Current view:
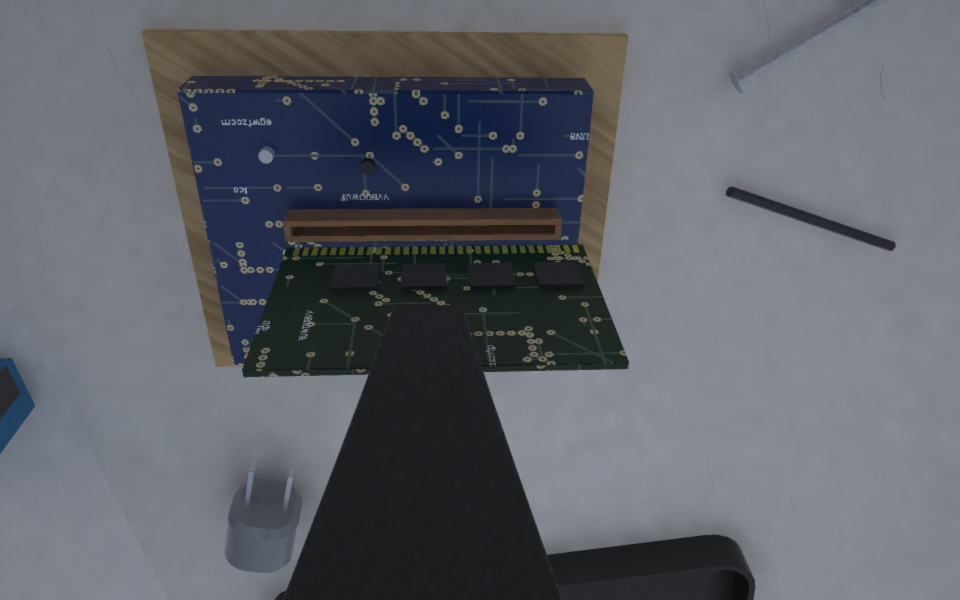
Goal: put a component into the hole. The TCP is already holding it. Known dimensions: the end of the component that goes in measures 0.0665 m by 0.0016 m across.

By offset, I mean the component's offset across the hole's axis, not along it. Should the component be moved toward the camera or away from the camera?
away from the camera
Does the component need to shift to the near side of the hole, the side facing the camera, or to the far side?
far
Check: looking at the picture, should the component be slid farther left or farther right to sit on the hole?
Farther left
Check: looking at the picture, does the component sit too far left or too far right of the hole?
Too far right
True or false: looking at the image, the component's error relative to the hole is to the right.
True
